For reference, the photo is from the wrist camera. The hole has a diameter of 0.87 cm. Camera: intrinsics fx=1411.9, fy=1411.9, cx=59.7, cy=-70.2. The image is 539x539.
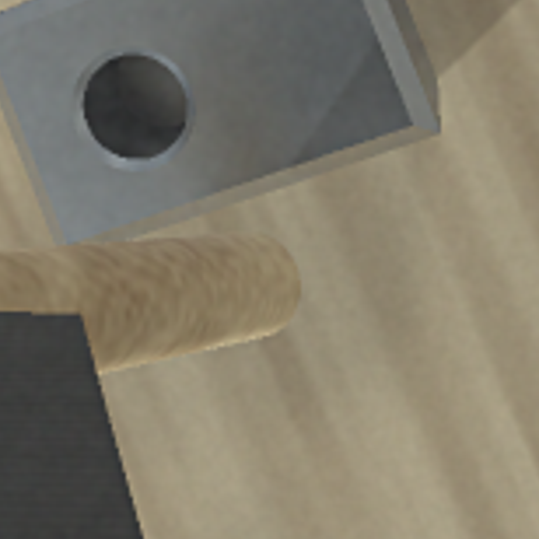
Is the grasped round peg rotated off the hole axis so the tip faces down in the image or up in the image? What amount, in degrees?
Down, 12°

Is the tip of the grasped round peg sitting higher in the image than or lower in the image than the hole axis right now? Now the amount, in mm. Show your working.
Tip at (252, 284), hole at (132, 108)
Gap along the axis ≈ 4.5 mm
Pushed straight in, it lands at (259, 266)
Its miss has a component of 149.7 px down in the image
Scale that way ≈ 12.24 px/mm
Offset = 149.7 / 12.24 = 12.2 mm
Answer: Lower, 12.2 mm

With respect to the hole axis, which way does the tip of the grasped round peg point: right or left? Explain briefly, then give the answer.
Tip at (252, 284)
20 mm back along its center line: (125, 303)
If it were straight, that would be at (215, 382)
The difference has a component of 94.6 px left
At about 15.51 px/mm, that's 94.6 / 15.51 = 6.1 mm
Its rear end leans asin(6.1 / 20) = 18° that way, so its tip points right
Answer: Right
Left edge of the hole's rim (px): (80, 106)
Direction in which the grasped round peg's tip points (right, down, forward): [0.53, 0.15, 0.84]
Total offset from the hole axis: 16.0 mm
